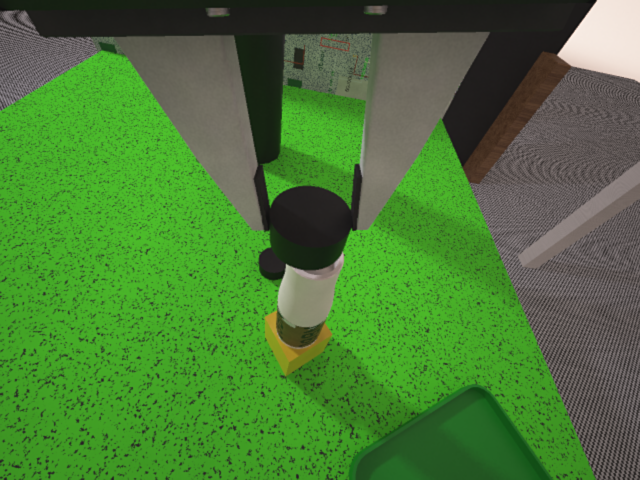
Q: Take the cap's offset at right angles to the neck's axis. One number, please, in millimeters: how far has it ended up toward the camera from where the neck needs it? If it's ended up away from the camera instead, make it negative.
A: +5.7 mm

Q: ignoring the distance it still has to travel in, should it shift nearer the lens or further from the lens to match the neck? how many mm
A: further from the lens, 5.7 mm

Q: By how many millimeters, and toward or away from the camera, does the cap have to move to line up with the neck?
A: 5.7 mm away from the camera.

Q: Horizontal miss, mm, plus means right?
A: -6.1 mm

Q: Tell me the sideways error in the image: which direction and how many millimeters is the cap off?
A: Left, 6.1 mm

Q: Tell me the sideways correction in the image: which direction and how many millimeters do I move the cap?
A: Right, 6.1 mm
